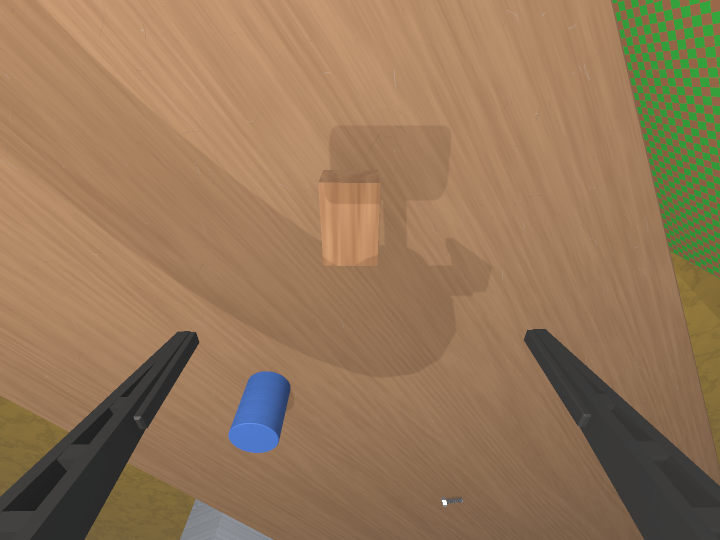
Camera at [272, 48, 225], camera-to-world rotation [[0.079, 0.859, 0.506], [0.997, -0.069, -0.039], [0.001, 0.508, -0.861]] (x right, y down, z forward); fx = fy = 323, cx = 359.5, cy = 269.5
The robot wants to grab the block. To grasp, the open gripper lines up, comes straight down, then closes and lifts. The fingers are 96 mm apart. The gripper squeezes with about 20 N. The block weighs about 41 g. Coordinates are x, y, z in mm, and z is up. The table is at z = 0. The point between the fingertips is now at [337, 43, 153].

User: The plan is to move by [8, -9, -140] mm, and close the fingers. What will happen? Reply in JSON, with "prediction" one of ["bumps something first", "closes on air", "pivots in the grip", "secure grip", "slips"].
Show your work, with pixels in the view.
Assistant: Open fingertips: [277, 206] and [418, 205]
Their height above the table: 13 mm
Way in: clear.
The fingers overlap it by 19 mm from their tips.
Width at the pads: 36 mm
Once gripped, the pads press on it head-on.
Weight: about 41 g
Center of mass: [350, 218], 8 mm horizontally from the middle of where it's gripped
The pads can hold that.
Answer: {"prediction": "secure grip"}

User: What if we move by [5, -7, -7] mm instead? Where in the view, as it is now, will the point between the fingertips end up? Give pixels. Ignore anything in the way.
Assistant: [340, 334]

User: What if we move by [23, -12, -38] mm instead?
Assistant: [336, 317]
